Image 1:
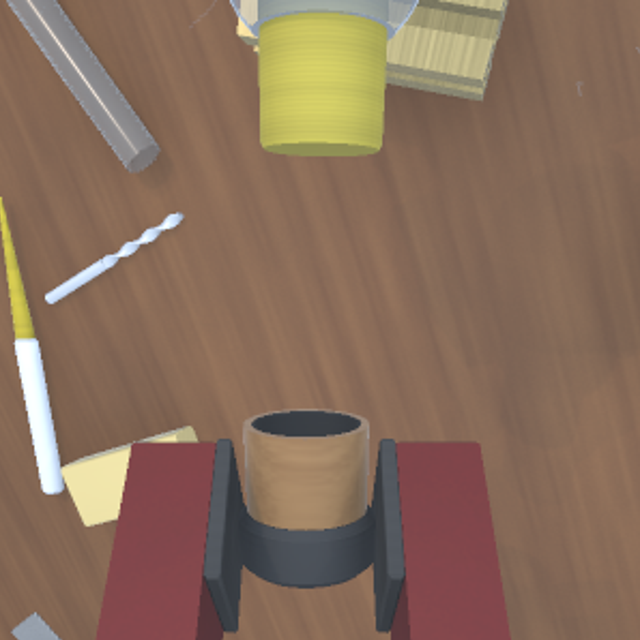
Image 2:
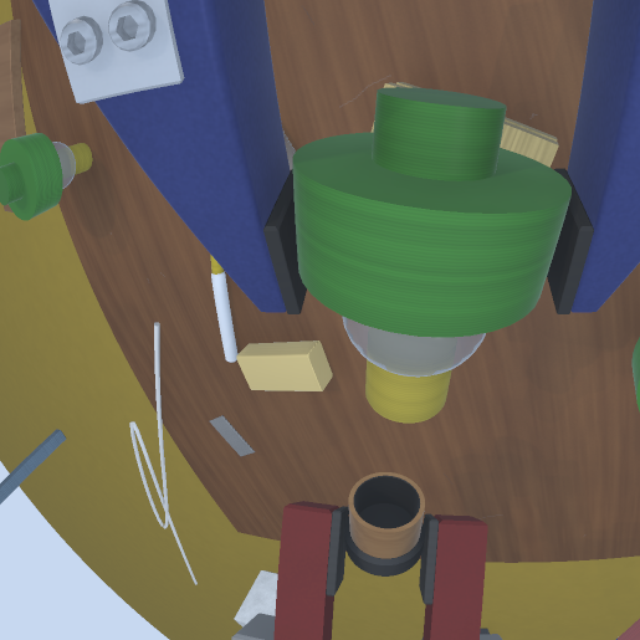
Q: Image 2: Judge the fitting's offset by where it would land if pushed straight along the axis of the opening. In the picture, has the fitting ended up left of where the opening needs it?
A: No

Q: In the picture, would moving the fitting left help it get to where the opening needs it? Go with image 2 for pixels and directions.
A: Yes

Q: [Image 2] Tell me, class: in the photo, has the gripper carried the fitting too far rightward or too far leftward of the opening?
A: It has carried it too far rightward.

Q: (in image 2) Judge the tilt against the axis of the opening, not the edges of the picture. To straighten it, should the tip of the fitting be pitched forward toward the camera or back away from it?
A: The tip should be pitched forward toward the camera.
